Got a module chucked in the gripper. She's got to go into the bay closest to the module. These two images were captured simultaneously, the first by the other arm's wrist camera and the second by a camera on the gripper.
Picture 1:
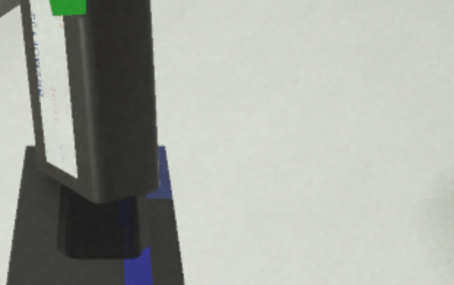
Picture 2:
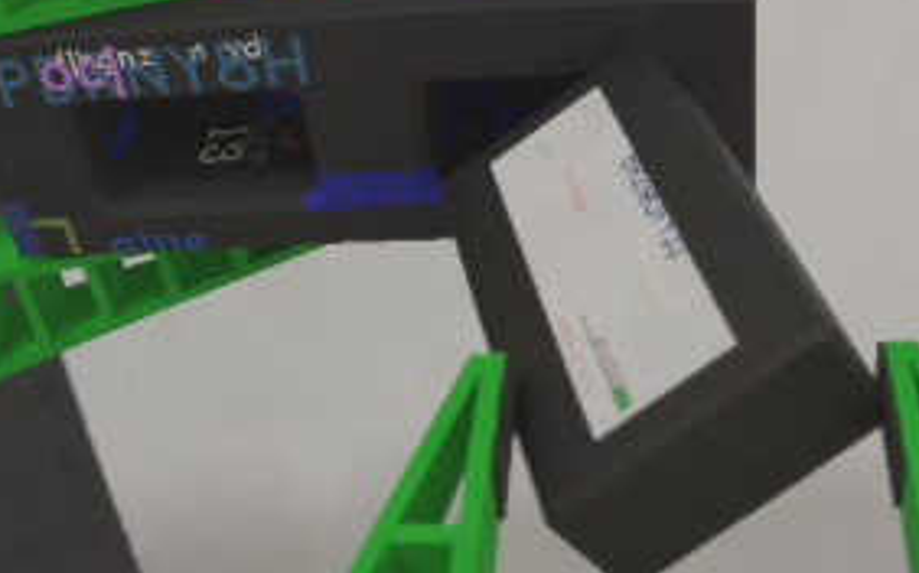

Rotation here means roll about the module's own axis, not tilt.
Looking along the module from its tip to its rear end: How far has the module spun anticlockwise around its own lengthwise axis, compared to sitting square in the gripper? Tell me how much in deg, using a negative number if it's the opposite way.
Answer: -30
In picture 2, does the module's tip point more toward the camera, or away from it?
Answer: away
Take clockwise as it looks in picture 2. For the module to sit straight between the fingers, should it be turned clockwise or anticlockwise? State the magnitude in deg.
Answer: 30 degrees clockwise
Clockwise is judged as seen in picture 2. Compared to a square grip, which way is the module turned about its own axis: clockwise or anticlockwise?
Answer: anticlockwise
